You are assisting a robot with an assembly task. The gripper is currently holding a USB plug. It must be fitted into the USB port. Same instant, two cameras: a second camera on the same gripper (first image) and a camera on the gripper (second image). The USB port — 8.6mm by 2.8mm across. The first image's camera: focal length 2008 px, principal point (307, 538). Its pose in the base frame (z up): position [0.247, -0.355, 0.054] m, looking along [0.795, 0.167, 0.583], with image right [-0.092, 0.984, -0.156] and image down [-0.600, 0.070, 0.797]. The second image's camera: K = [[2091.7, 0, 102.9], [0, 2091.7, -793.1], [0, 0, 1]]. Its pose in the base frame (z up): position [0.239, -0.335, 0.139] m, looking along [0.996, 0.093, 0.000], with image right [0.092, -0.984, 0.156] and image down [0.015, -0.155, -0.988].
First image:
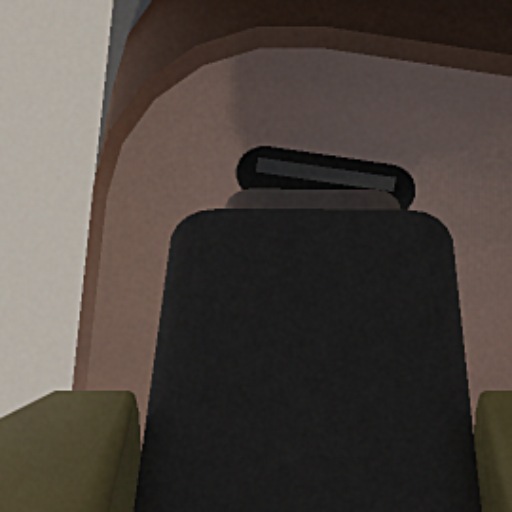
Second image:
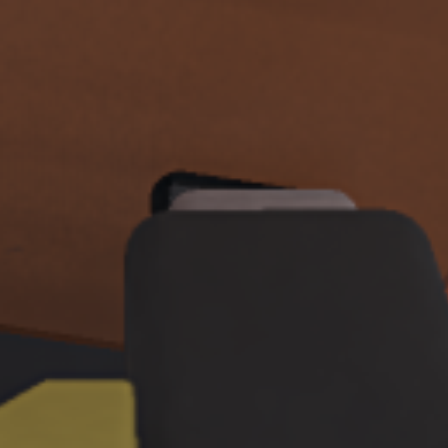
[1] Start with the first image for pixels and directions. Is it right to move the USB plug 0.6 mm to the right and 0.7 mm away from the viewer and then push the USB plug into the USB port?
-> Not yet. That move goes the wrong way. Turn the USB plug 9 degrees clockwise, as seen from its tail end. Move the USB plug 0.6 mm to the right and 0.7 mm toward the viewer. Then slide it straight in.
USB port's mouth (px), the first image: (326, 182)
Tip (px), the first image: (312, 211)
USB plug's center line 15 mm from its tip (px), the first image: (310, 379)
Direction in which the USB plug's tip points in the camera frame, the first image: [0.01, -0.59, 0.81]
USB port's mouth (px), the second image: (244, 212)
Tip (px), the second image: (262, 215)
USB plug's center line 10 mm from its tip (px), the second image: (284, 340)
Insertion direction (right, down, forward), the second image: [0.00, 0.00, 1.00]
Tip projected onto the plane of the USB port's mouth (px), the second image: (259, 197)
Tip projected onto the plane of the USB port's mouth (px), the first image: (312, 194)

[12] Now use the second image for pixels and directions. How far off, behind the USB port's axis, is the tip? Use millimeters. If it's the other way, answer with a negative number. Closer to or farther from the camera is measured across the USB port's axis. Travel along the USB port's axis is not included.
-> -0.6

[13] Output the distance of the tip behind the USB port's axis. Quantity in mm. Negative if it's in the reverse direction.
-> -0.6
